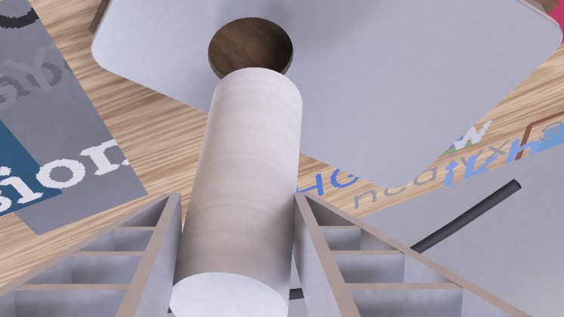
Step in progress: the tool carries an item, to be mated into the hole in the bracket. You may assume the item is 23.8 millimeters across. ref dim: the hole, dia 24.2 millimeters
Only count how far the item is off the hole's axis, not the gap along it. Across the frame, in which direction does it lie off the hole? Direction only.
right

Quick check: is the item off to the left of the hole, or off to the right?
It's off to the right.

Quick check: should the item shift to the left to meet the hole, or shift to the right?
It should shift to the left.

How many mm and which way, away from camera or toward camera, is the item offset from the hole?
2 mm away from the camera.

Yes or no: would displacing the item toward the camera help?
Yes

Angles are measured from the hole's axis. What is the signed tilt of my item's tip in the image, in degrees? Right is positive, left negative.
7°

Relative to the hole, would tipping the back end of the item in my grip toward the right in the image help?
Yes
